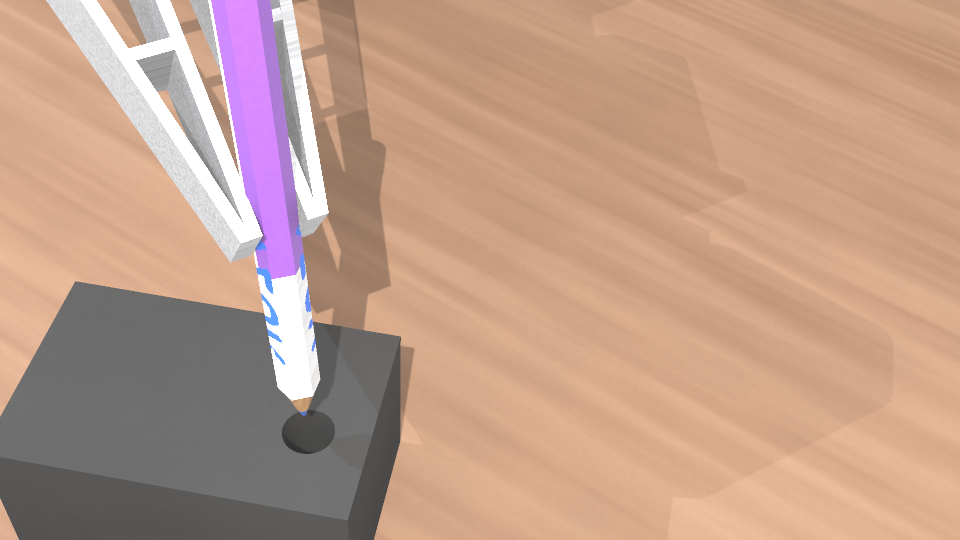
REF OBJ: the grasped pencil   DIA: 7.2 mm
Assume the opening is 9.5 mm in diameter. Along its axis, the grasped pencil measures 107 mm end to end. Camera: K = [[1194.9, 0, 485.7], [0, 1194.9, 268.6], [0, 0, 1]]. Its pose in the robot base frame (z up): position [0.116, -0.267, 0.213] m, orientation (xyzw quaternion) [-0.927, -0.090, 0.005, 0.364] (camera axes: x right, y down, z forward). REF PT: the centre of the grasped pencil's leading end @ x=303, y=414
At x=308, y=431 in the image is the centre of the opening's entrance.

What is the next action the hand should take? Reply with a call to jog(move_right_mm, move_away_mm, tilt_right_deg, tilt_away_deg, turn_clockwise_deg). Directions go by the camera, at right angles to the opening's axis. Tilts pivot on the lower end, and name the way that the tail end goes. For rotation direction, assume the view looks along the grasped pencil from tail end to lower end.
jog(0.5, 0.8, 2, 2, 0)
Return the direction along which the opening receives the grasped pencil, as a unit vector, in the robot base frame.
[0.00, 0.00, -1.00]
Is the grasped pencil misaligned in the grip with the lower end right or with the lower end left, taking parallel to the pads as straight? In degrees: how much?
Right, 2°
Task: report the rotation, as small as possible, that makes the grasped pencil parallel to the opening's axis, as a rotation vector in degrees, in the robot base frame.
[-2, 1, 0]
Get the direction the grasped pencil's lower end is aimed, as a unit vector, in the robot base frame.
[0.02, 0.04, -1.00]
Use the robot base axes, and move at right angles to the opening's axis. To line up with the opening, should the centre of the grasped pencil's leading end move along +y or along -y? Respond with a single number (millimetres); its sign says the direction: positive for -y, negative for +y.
-1
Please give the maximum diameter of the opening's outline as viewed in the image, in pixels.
54 px
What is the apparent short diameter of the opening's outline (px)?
43 px
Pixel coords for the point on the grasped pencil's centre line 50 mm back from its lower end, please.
x=273, y=216
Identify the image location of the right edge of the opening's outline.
x=335, y=428
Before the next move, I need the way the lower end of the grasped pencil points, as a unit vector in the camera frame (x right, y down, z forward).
[-0.03, 0.65, 0.76]
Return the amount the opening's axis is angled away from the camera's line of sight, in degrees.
35°
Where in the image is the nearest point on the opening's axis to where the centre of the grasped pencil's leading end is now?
x=306, y=410
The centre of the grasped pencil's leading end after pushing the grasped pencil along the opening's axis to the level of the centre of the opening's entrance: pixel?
x=306, y=435
